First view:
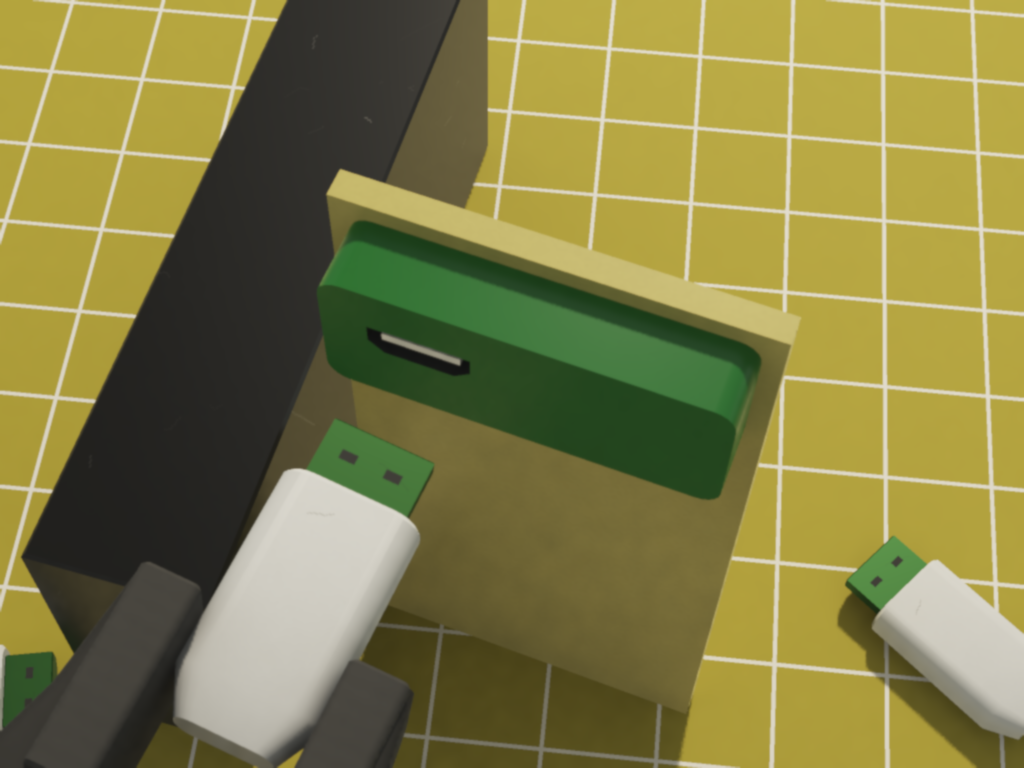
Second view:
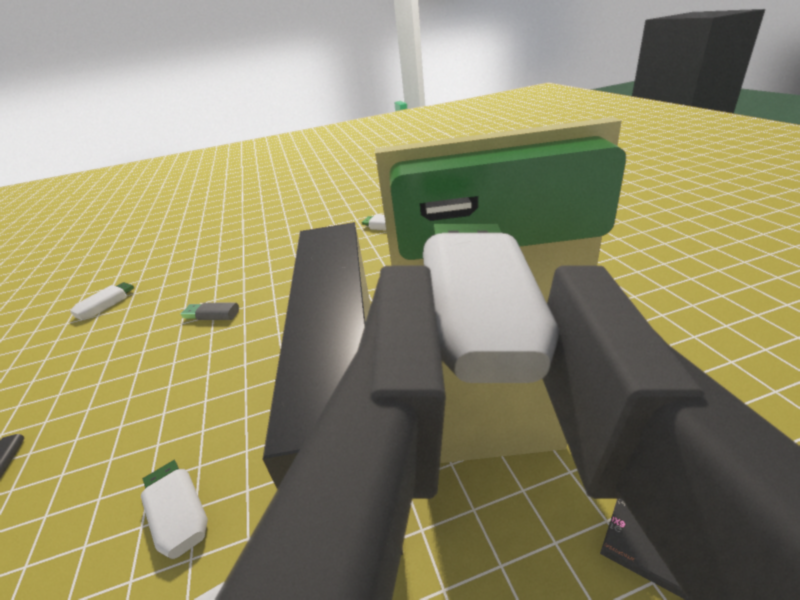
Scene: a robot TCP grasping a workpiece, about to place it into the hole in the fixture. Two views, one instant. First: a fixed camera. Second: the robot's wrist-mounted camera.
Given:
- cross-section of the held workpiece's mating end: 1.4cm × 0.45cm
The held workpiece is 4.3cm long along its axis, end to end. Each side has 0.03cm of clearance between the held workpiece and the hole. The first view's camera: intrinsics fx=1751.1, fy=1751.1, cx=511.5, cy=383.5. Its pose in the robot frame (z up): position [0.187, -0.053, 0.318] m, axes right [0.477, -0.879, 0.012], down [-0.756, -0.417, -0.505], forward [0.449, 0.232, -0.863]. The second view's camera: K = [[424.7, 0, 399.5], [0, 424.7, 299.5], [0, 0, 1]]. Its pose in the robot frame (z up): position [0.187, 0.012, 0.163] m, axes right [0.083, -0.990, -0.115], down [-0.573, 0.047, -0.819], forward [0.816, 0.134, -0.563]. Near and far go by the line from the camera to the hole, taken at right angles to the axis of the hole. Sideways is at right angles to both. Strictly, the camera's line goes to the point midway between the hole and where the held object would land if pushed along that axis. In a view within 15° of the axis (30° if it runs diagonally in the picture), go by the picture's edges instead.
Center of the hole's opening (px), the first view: [418, 354]
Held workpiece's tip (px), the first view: [384, 447]
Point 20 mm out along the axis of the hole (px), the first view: [357, 480]
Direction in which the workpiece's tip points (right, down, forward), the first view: [0.40, -0.79, 0.46]
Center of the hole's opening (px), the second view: [449, 209]
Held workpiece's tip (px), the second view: [464, 232]
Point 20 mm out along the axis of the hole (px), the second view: [462, 245]
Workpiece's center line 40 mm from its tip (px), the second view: [498, 353]
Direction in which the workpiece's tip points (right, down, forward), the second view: [0.00, -0.57, 0.82]
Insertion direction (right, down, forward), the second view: [-0.05, -0.56, 0.83]
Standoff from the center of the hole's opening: 15 mm
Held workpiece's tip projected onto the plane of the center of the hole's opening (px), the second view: [454, 207]
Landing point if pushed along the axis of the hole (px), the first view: [428, 356]

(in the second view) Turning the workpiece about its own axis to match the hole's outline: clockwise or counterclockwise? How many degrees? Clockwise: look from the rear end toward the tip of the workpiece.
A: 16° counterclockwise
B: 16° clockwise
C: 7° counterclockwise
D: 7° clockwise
C

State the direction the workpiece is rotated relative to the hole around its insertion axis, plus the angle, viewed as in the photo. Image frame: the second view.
clockwise, 7°

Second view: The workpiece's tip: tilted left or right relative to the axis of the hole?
Right

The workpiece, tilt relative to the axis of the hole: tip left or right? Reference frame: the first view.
Right

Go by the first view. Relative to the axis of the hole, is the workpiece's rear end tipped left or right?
Left
